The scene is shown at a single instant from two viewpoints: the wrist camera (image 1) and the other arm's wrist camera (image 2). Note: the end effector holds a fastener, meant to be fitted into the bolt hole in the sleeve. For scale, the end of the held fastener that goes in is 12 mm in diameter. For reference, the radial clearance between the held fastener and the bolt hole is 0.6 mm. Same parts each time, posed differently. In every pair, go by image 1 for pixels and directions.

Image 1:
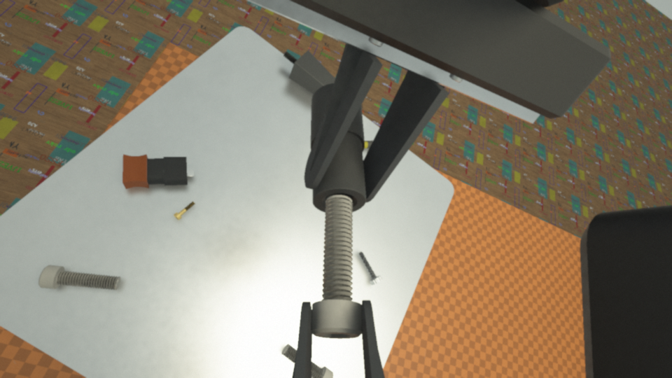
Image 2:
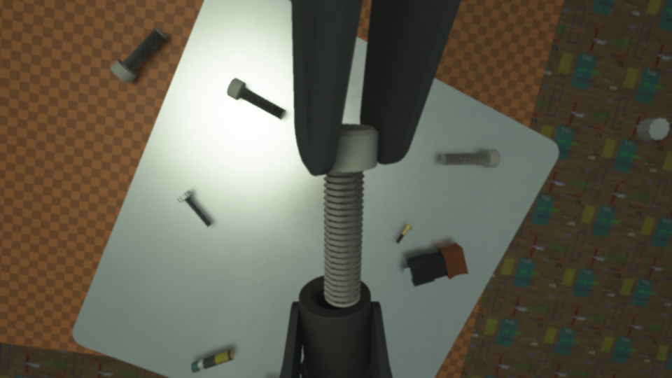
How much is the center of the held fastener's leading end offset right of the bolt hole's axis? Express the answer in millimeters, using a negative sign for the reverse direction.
-0.1

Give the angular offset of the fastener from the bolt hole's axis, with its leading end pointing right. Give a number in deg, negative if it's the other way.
3
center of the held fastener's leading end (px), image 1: [339, 201]
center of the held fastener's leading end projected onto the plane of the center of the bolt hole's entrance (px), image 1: [338, 196]
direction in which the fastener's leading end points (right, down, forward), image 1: [0.02, -0.85, 0.52]

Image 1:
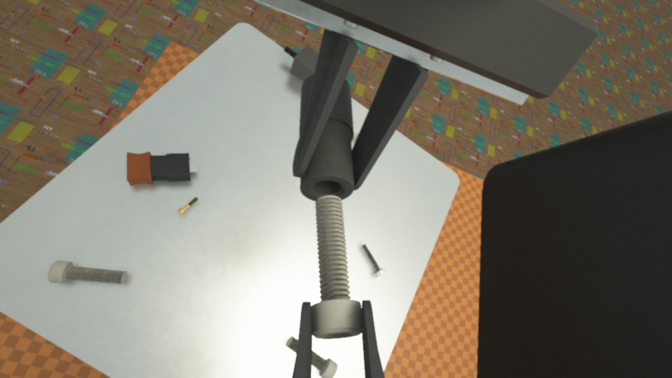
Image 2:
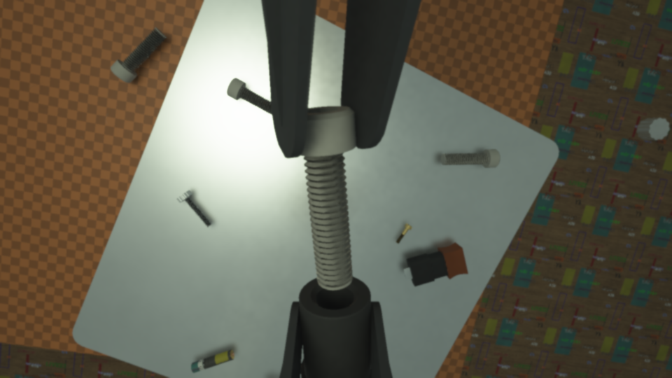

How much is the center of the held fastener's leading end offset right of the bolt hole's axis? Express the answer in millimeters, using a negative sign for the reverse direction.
0.6

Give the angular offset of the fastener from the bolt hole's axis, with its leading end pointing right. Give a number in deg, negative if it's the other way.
-3
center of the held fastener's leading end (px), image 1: [328, 201]
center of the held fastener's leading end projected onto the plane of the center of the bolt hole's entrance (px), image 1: [328, 187]
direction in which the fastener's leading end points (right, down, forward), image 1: [-0.07, -0.85, 0.52]
